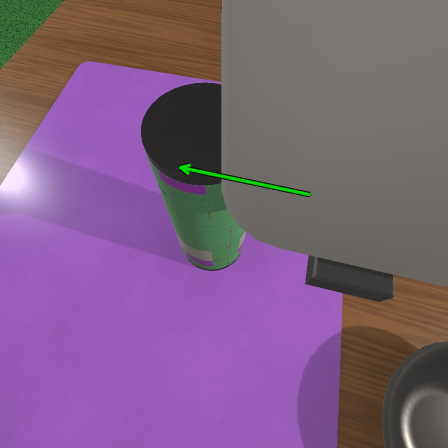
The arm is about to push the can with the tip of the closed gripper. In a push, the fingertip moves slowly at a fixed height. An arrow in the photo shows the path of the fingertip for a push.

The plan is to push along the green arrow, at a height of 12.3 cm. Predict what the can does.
It starts to tip over.
